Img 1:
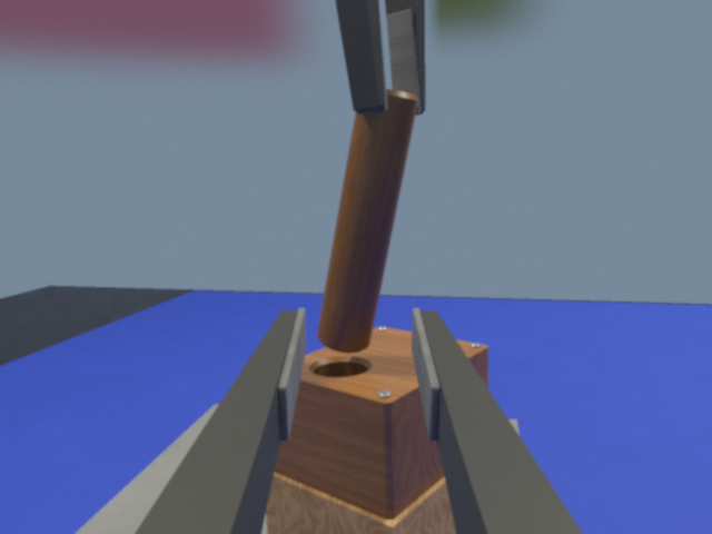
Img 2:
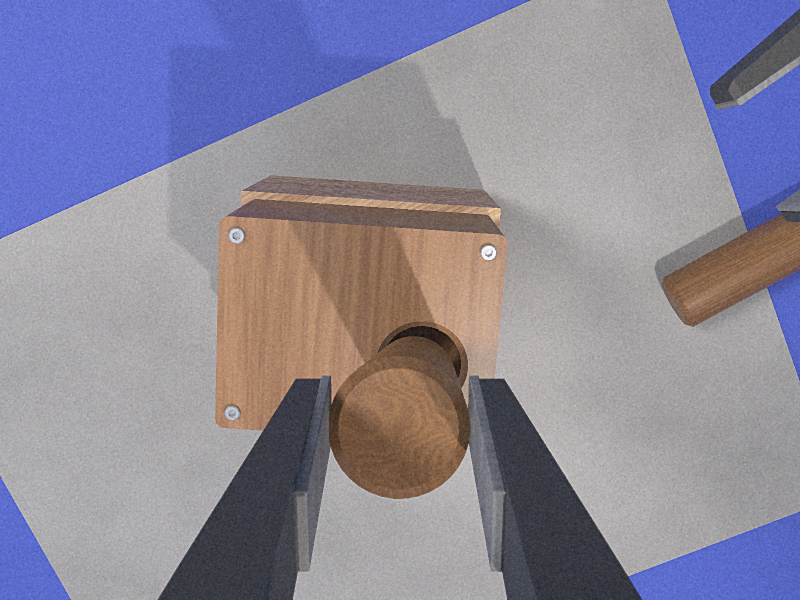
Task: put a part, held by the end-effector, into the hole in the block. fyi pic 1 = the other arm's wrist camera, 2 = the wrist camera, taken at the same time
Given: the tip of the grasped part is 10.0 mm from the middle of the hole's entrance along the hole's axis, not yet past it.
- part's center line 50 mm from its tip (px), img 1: [362, 235]
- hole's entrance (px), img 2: [421, 366]
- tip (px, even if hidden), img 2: [413, 376]
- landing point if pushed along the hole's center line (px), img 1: [343, 364]
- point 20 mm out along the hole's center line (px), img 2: [422, 387]

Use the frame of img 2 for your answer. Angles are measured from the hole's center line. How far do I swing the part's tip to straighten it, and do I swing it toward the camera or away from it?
13°, toward the camera

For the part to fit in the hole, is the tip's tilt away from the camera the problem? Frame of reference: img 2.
Yes
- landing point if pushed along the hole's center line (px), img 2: [413, 366]
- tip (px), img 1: [342, 343]
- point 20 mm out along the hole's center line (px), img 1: [339, 322]

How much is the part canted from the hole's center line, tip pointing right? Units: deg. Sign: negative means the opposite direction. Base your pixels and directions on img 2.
1

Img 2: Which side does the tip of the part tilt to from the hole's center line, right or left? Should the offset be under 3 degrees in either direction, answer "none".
none
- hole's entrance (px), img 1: [340, 366]
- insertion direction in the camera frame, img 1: [0.03, 0.99, 0.15]

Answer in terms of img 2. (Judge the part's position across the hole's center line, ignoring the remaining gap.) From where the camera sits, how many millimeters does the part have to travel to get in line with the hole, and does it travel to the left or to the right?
2.4 mm, to the right

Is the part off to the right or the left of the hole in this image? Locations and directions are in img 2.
The left
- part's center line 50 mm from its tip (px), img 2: [408, 393]
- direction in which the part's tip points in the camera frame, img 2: [0.04, 0.01, 1.00]
